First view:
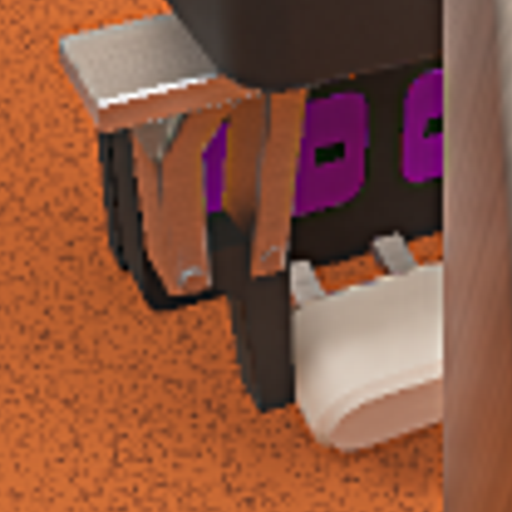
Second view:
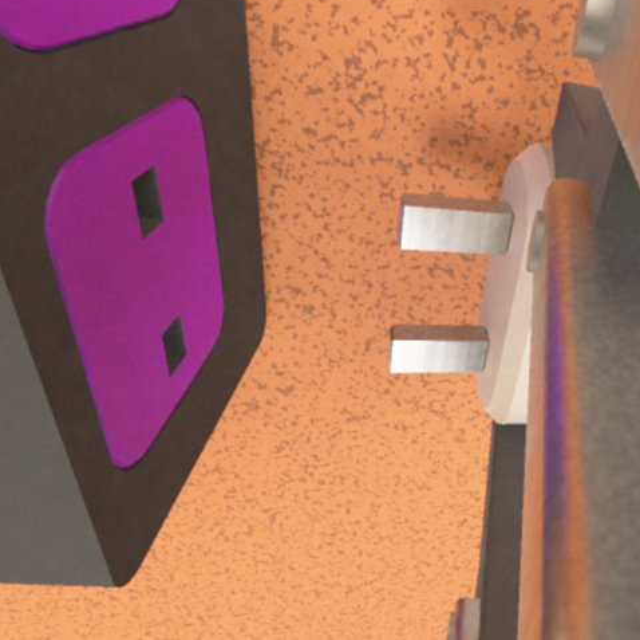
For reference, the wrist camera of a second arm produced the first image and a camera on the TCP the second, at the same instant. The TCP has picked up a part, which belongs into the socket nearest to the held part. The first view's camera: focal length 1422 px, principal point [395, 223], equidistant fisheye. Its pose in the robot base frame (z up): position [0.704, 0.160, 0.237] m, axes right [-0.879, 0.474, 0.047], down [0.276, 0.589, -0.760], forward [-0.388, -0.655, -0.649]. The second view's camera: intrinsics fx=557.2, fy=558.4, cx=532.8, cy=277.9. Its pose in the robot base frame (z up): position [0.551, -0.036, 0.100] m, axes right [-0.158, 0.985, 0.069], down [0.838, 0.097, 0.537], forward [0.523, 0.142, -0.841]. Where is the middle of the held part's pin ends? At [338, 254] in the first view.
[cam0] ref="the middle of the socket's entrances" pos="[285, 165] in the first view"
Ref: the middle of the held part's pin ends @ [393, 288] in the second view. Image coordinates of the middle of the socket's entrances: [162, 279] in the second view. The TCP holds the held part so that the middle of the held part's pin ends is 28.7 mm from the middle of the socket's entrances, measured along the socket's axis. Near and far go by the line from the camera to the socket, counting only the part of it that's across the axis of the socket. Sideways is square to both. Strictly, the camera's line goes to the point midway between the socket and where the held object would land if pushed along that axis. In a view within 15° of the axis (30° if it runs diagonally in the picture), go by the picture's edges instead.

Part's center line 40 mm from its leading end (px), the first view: [419, 397]
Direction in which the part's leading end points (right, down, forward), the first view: [-0.43, -0.71, 0.56]
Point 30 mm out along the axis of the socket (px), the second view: [399, 306]
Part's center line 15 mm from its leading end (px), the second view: [495, 292]
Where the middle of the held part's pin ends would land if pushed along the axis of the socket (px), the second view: [176, 262]
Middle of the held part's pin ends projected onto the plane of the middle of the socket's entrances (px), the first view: [286, 178]

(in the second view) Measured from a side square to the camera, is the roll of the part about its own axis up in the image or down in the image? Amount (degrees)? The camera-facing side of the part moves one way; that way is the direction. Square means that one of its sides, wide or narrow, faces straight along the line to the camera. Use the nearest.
Down, 34 degrees

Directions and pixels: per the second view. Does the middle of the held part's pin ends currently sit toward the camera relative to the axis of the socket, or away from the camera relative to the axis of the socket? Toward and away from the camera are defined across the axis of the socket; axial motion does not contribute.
Away

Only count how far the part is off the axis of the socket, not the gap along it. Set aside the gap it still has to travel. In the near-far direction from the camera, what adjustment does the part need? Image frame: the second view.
Move it nearer the camera.

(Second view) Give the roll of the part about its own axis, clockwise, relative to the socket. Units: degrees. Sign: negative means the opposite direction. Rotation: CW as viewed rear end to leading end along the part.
0

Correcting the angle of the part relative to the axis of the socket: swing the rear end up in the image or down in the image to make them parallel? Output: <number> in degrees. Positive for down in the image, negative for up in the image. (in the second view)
+5

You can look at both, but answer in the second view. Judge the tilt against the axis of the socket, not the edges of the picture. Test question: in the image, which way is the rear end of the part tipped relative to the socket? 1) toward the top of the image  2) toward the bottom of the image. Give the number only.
1

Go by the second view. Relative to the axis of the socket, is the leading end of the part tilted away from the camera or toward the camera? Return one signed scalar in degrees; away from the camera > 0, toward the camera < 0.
-7
